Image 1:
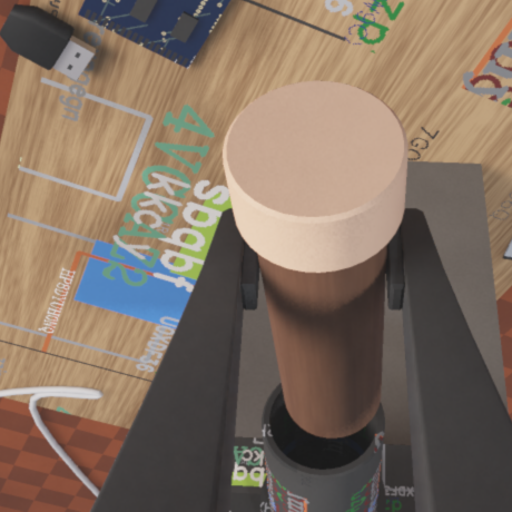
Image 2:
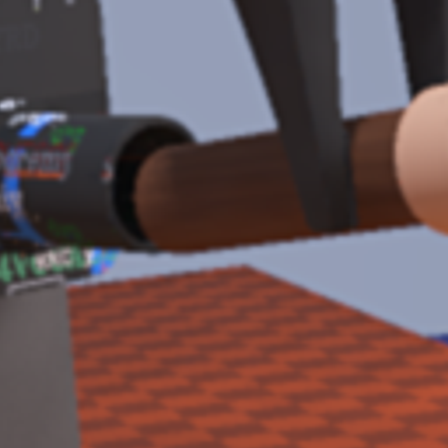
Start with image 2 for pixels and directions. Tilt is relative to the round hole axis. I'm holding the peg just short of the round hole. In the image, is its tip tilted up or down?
Down
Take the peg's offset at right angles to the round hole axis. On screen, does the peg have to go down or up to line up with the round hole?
Up
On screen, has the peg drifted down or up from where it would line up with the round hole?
Down
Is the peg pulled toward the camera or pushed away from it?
pulled
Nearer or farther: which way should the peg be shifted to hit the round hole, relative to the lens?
Farther
